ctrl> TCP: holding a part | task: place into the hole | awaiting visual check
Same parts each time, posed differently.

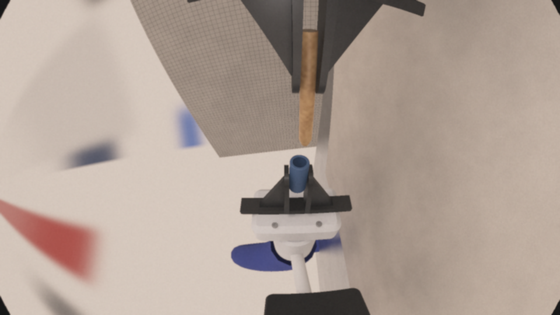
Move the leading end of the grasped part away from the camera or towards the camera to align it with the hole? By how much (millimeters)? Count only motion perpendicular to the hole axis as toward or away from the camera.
towards, 8.4 mm
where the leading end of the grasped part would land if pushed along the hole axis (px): (304, 151)
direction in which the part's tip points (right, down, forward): [0.05, 0.66, 0.75]

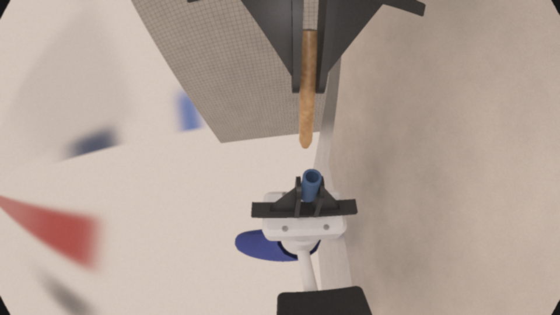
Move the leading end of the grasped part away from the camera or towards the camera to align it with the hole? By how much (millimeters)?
towards, 10.6 mm
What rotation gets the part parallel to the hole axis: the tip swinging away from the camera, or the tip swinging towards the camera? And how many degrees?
away, 8.1°
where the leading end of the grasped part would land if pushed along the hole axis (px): (303, 160)
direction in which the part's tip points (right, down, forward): [0.05, 0.71, 0.71]

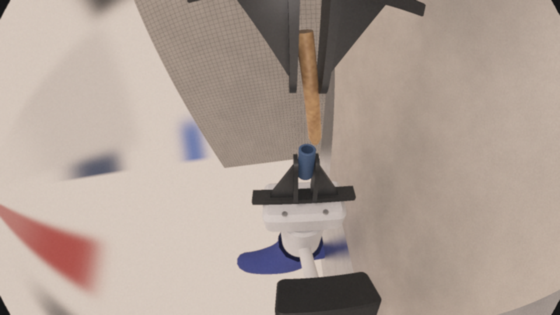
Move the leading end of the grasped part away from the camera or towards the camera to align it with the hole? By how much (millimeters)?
away, 7.4 mm
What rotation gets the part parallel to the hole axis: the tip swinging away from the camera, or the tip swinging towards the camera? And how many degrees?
towards, 6.1°
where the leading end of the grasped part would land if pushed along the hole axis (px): (313, 157)
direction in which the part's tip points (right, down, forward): [0.18, 0.64, 0.75]
